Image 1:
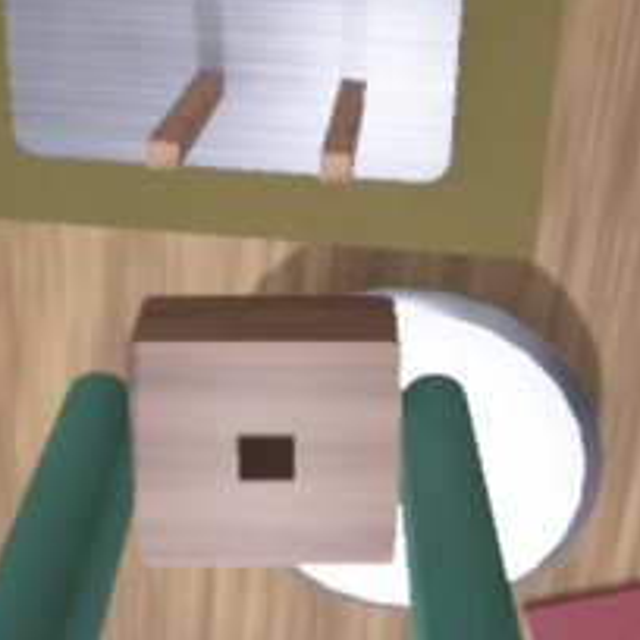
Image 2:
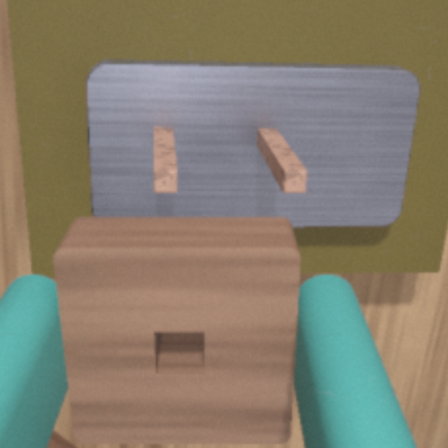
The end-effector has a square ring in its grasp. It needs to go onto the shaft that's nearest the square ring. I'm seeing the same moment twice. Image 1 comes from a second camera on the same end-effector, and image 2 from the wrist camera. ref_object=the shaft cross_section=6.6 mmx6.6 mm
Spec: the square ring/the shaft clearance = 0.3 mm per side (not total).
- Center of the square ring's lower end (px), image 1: (271, 403)
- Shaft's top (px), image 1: (335, 167)
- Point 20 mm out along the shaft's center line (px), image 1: (326, 206)
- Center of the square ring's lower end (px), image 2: (184, 312)
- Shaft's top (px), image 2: (165, 182)
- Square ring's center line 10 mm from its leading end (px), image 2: (180, 346)
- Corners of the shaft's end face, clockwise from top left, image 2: (155, 172), (175, 172), (175, 191), (155, 191)
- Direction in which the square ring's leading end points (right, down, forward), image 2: [0.00, -0.39, 0.92]
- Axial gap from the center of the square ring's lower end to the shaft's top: 78.5 mm
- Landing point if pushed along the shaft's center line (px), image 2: (172, 170)
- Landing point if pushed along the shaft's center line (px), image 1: (326, 181)
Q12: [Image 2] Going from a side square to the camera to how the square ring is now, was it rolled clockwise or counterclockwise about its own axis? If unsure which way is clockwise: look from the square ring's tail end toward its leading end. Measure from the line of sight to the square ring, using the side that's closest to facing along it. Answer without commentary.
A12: Counterclockwise
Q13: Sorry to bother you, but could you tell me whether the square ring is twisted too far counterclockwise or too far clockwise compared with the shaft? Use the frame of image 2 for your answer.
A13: Counterclockwise
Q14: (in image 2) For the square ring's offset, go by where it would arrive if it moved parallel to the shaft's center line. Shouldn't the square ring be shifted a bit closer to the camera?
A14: No
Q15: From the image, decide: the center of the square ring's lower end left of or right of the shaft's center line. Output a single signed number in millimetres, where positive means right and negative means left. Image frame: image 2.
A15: 2.1
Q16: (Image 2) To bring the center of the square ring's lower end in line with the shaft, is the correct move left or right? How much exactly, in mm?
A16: 2.1 mm left
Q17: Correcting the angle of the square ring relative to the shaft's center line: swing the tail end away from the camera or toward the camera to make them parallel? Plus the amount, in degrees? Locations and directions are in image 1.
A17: 1° away
